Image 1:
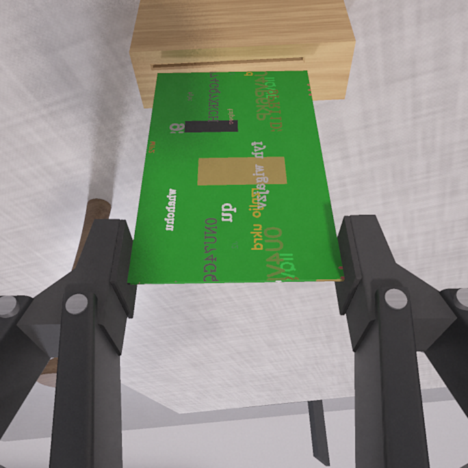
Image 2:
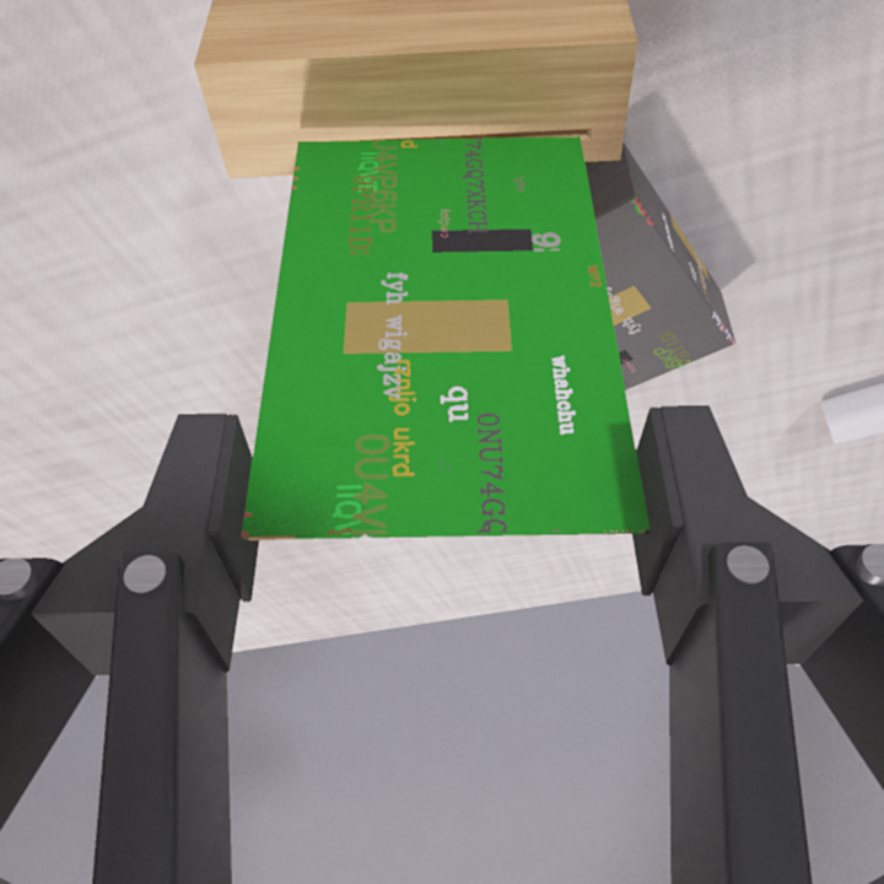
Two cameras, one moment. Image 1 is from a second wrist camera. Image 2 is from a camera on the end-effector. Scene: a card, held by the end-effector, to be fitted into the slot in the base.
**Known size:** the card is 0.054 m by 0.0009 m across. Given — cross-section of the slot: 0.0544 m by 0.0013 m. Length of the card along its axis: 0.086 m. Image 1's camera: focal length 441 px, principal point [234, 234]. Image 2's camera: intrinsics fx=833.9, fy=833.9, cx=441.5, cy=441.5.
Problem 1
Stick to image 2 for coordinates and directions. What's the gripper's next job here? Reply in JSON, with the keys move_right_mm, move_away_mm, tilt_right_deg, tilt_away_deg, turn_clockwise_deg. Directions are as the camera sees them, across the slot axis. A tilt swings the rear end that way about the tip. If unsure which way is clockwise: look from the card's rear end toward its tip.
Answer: {"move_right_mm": 1.7, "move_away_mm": 1.9, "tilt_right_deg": 0, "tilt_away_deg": 0, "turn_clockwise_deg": -2}
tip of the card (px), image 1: [232, 72]
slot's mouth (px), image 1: [227, 63]
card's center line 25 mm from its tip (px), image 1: [233, 118]
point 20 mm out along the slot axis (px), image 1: [227, 99]
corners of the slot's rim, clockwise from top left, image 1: [154, 65], [300, 58], [300, 61], [155, 68]
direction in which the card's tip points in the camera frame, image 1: [-0.01, -0.82, 0.57]
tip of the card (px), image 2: [439, 140]
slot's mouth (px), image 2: [448, 140]
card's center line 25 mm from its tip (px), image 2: [440, 227]
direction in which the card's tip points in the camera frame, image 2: [-0.01, -0.82, 0.58]
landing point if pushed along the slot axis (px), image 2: [438, 132]
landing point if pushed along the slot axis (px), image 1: [232, 68]

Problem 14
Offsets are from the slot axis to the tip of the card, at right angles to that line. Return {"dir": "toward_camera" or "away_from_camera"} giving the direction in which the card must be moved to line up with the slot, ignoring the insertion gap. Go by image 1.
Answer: {"dir": "toward_camera"}

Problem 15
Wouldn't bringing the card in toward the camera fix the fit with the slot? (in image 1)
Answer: Yes
